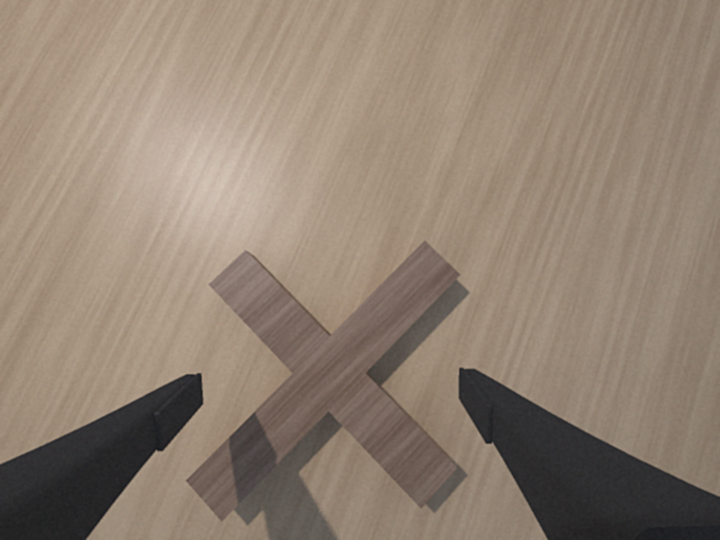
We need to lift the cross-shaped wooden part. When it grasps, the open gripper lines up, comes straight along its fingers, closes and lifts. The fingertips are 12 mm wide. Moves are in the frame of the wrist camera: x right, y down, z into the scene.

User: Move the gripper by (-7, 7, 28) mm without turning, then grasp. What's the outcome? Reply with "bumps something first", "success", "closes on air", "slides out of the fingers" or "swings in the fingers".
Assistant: success

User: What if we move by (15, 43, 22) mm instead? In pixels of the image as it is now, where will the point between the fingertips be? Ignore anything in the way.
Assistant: (368, 467)
